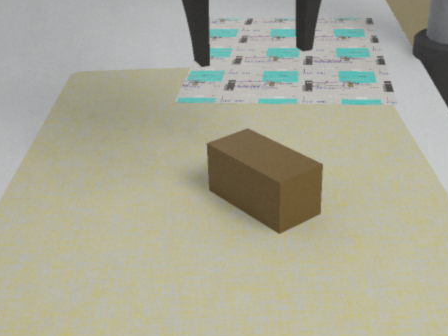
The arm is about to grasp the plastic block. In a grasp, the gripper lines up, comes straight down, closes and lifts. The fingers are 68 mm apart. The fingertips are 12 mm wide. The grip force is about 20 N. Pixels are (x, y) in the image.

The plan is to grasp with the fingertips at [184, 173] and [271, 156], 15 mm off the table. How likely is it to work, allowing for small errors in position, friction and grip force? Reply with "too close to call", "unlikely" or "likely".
too close to call
